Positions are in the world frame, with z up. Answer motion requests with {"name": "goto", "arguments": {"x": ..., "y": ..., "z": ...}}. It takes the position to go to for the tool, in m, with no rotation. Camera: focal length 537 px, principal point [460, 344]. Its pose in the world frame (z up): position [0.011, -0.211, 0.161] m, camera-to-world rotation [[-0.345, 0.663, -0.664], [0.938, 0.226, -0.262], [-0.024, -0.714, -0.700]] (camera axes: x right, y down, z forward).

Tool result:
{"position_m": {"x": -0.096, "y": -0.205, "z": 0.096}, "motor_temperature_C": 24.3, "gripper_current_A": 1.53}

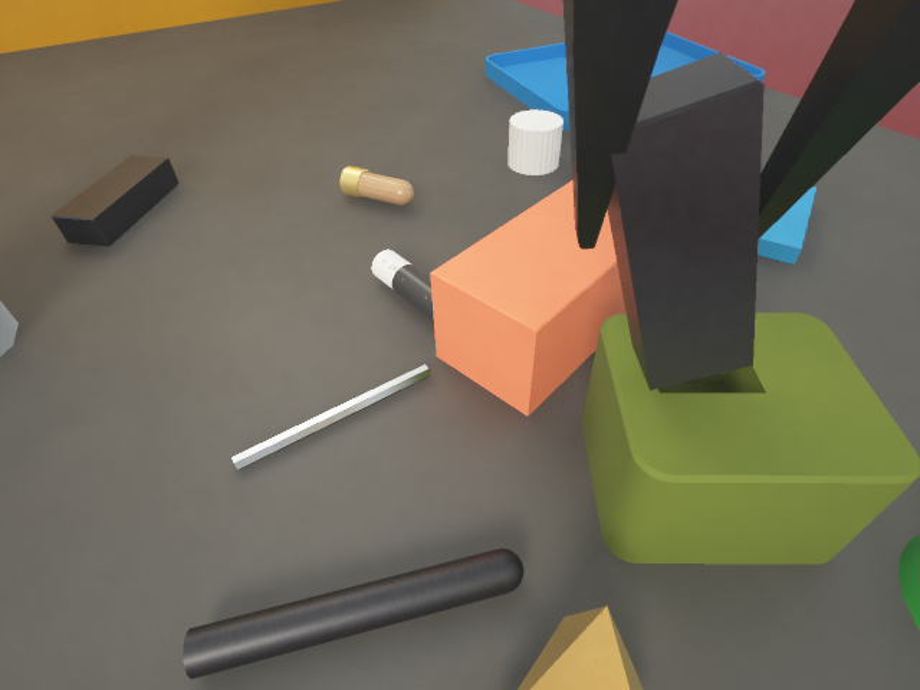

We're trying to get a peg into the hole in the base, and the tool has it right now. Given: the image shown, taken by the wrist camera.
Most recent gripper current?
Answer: 1.53 A

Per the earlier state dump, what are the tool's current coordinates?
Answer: {"x": -0.096, "y": -0.205, "z": 0.096}

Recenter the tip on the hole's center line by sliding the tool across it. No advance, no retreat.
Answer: {"name": "goto", "arguments": {"x": -0.104, "y": -0.200, "z": 0.096}}
